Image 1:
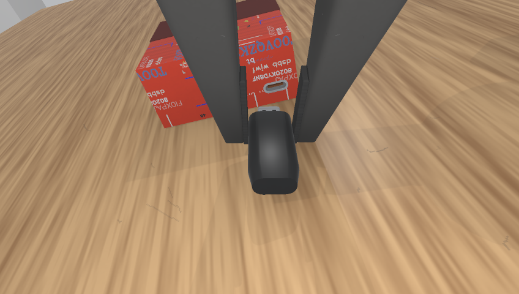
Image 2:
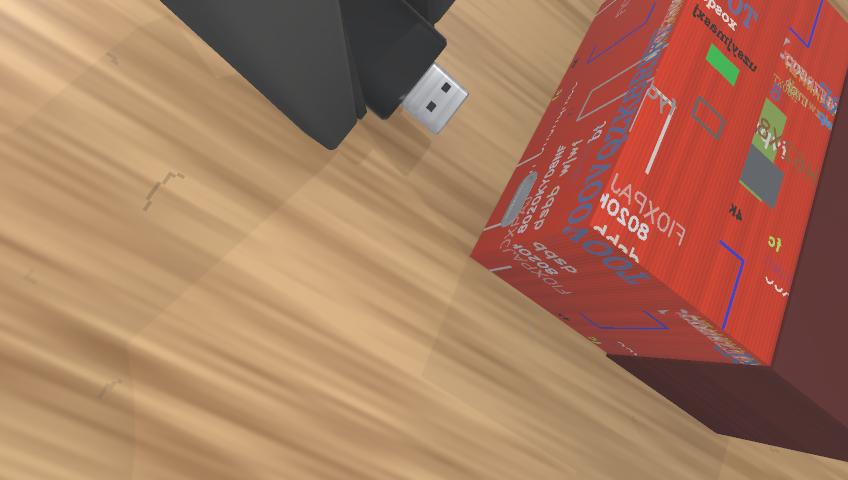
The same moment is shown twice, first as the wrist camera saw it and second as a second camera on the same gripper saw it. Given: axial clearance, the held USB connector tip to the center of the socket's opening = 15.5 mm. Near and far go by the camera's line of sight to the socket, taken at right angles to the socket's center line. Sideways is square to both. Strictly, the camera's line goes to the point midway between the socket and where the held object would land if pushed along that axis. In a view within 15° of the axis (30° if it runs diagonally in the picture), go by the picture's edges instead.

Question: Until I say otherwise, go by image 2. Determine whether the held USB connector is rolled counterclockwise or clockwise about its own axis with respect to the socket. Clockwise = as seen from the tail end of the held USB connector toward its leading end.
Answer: clockwise
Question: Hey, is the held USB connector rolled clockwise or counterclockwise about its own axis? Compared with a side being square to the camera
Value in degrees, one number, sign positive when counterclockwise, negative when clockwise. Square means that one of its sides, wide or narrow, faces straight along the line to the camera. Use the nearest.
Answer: 22
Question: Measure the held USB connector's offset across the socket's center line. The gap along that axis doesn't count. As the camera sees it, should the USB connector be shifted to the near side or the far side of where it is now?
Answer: the near side
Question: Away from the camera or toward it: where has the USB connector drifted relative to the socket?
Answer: Away from it
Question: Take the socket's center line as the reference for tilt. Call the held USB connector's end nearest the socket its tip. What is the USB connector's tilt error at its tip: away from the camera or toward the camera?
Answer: The tip is off by 2° toward the camera.
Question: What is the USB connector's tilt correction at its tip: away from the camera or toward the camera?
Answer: The tip needs 2° away from the camera.
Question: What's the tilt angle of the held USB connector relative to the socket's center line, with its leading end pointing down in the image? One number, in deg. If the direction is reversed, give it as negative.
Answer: 3
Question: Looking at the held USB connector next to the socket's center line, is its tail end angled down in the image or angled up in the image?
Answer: up
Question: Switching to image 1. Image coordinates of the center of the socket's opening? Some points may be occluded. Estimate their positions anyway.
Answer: [275, 86]
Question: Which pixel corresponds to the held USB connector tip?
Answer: [268, 108]
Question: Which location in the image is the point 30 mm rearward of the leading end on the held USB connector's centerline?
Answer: [272, 162]
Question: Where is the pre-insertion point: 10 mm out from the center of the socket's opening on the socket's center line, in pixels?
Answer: [279, 98]
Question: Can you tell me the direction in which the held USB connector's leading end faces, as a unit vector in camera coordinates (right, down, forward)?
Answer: [-0.02, -0.63, 0.77]
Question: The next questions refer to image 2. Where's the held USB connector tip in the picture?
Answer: [453, 114]
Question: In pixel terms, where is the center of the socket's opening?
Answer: [519, 199]
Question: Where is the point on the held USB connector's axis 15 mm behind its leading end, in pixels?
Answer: [373, 44]
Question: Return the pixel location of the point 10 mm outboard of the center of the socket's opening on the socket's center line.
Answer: [468, 160]
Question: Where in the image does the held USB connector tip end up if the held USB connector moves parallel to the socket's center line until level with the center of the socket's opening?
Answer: [530, 175]
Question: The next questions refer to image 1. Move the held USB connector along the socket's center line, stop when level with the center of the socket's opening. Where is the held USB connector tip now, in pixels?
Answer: [264, 89]
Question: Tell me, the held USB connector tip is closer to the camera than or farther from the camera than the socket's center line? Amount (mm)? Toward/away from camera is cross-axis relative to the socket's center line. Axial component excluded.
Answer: 0 mm
